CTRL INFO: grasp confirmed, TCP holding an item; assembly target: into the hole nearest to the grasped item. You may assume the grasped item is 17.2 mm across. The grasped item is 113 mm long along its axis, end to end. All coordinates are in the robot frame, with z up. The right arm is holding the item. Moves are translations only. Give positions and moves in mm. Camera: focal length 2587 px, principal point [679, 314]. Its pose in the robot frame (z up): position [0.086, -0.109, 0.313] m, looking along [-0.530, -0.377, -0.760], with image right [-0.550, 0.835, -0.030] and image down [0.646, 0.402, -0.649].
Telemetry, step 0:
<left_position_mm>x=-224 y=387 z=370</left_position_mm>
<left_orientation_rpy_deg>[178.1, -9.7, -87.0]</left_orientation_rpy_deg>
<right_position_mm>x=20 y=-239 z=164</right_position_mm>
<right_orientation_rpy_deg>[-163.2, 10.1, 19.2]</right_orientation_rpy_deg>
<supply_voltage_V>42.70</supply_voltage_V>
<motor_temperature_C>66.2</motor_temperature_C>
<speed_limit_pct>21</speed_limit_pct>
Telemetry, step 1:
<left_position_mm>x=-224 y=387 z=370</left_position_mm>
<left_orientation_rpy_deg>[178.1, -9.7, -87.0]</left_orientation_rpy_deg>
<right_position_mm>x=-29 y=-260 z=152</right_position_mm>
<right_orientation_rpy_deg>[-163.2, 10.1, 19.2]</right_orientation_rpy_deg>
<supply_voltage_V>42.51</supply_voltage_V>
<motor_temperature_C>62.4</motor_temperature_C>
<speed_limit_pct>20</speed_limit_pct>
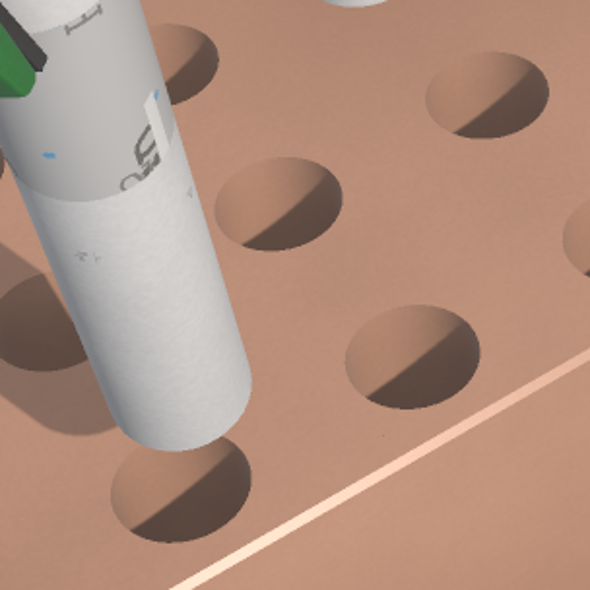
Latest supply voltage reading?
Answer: 42.51 V
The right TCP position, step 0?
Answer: x=20 y=-239 z=164
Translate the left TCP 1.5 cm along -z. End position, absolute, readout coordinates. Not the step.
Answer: x=-224 y=387 z=355
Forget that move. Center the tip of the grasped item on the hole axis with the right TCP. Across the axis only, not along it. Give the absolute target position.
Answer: x=-28 y=-264 z=152
